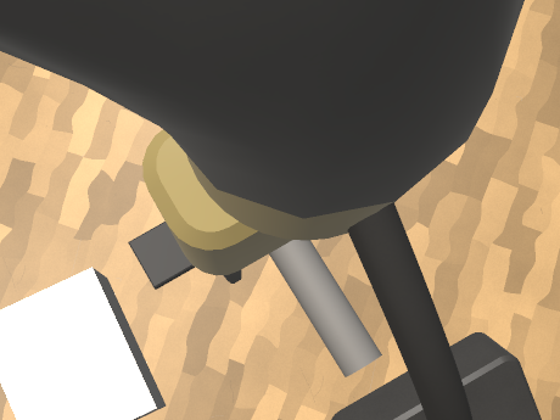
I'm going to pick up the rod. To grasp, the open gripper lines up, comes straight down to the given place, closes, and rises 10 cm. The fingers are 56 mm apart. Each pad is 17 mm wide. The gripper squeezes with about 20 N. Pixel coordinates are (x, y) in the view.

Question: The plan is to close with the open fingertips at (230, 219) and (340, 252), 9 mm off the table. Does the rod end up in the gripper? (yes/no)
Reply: no
